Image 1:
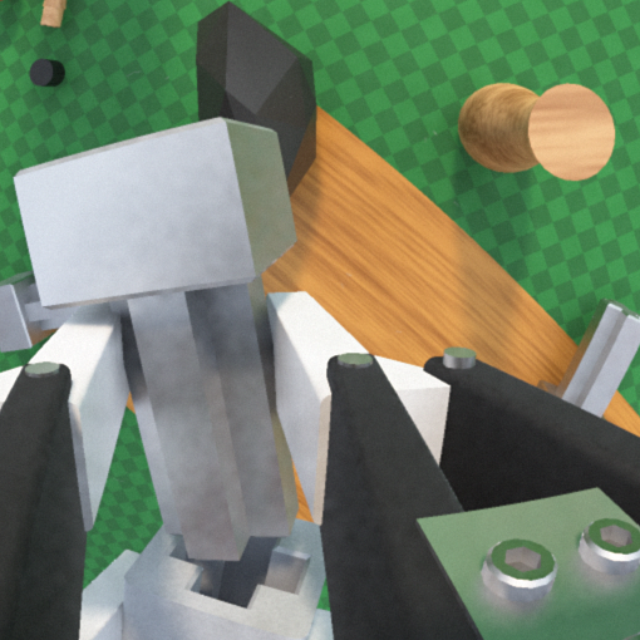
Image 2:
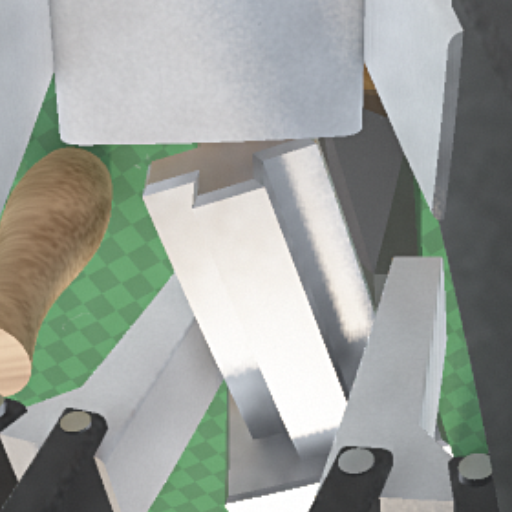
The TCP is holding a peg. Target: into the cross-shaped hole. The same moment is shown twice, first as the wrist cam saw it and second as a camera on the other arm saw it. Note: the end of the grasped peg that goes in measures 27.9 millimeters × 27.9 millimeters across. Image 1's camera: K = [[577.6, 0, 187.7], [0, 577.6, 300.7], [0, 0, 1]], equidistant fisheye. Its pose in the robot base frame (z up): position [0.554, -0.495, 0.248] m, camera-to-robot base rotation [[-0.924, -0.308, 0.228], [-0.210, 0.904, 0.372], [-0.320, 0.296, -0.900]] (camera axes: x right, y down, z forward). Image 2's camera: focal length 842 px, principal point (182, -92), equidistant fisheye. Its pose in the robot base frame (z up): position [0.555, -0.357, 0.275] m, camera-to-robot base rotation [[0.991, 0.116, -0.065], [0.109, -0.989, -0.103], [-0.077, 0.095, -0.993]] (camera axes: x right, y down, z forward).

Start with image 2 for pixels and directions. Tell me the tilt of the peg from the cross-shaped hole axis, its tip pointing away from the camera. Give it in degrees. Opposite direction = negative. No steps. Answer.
0
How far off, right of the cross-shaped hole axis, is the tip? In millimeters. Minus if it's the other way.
+2.2
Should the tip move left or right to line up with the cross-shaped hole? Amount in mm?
Left, 2.2 mm
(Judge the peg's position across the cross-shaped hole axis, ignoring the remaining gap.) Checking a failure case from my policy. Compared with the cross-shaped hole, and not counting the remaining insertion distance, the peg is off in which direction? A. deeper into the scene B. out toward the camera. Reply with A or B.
B
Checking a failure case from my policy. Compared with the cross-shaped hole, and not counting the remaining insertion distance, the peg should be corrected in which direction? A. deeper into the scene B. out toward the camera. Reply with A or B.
A
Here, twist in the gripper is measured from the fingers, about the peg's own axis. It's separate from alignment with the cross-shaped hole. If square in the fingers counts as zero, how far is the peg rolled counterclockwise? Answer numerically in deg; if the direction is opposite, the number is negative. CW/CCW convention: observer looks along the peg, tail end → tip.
-20
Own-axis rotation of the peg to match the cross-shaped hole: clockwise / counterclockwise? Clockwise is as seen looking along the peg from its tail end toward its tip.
Clockwise
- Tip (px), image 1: (233, 526)
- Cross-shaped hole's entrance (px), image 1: (239, 556)
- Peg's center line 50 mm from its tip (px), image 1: (189, 309)
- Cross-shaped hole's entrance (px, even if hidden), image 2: (209, 87)
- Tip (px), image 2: (225, 149)
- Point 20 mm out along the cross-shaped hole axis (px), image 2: (213, 199)
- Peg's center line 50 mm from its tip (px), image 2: (315, 376)
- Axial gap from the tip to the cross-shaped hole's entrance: 9.9 mm
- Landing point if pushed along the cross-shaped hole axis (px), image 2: (224, 91)
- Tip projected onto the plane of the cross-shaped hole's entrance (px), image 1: (227, 558)
